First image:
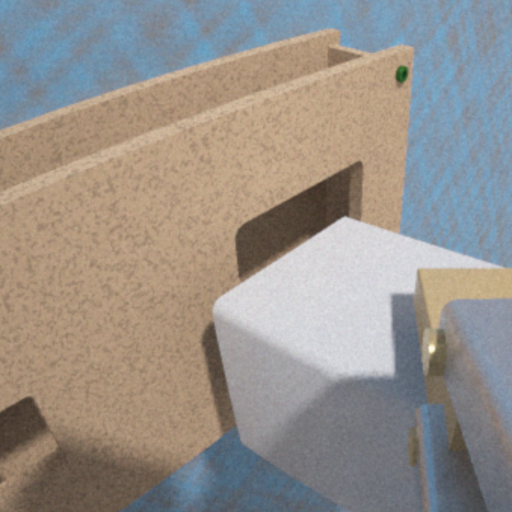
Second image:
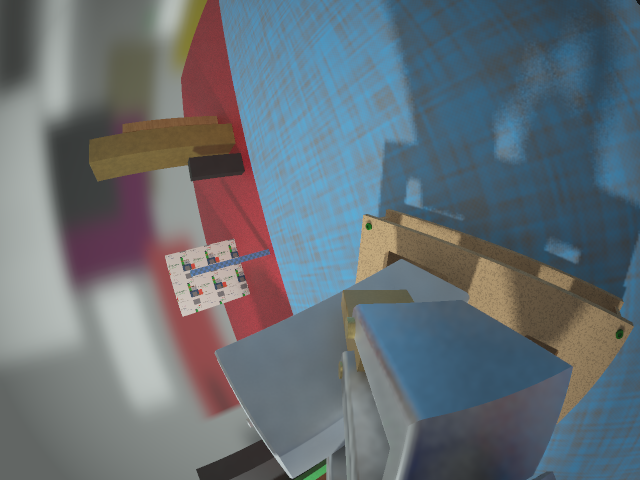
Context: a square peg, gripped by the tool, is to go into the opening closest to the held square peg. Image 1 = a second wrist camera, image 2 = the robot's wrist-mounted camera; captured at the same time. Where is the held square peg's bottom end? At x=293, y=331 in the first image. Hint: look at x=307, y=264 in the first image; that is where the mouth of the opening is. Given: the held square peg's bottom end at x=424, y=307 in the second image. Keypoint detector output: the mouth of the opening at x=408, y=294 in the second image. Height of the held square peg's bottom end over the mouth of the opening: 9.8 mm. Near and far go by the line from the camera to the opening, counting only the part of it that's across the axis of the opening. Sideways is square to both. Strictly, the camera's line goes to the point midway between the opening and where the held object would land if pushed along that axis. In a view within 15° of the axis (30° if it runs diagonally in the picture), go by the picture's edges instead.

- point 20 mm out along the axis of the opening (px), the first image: x=376, y=302
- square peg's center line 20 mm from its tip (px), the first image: x=372, y=369
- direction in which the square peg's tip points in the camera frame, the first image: [-0.81, -0.21, 0.54]
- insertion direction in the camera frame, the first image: [-0.78, -0.31, 0.54]
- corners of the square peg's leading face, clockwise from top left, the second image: x=400, y=258, x=469, y=294, x=443, y=352, x=389, y=316
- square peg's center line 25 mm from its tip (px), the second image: x=393, y=333
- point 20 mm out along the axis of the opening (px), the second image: x=387, y=309
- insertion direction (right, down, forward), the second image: [0.77, -0.22, 0.59]
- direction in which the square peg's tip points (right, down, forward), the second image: [0.80, -0.29, 0.52]
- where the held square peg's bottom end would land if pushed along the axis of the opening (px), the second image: x=433, y=299
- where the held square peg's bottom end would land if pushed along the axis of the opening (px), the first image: x=260, y=310
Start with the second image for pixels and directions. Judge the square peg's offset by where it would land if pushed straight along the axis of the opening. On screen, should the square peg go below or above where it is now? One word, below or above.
above
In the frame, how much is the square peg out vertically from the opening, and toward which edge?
10.8 mm, toward the bottom edge
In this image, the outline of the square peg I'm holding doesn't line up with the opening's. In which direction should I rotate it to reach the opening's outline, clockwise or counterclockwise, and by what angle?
Counterclockwise, 2°.
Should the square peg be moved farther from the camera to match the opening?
Yes
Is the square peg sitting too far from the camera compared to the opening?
No
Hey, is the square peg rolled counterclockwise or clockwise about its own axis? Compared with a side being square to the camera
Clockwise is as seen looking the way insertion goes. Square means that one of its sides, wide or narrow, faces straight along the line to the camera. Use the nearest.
counterclockwise
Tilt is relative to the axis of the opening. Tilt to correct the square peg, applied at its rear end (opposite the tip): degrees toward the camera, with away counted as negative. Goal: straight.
6°
